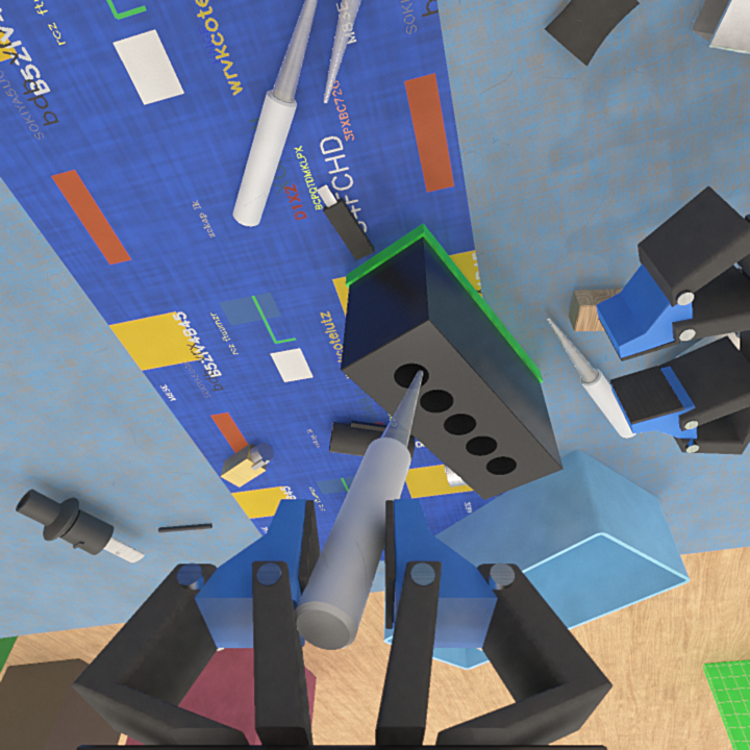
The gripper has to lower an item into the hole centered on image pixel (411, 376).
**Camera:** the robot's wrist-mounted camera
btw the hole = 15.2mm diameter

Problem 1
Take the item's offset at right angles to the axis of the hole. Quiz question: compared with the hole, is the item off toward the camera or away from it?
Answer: Toward it

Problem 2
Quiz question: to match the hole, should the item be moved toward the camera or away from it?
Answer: Away from it

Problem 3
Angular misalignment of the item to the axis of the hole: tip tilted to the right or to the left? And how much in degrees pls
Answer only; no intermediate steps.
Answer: 10.8 degrees right

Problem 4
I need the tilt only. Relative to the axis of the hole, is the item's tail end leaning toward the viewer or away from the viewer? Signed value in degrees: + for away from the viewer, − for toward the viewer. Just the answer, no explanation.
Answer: -17.5

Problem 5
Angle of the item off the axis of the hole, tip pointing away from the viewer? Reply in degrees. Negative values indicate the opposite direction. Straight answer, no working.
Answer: +17.5
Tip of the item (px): (420, 372)
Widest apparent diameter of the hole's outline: 36 px
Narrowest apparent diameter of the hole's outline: 26 px
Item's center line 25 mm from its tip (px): (407, 406)
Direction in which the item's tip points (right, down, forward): [0.23, -0.44, 0.87]
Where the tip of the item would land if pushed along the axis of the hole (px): (418, 328)
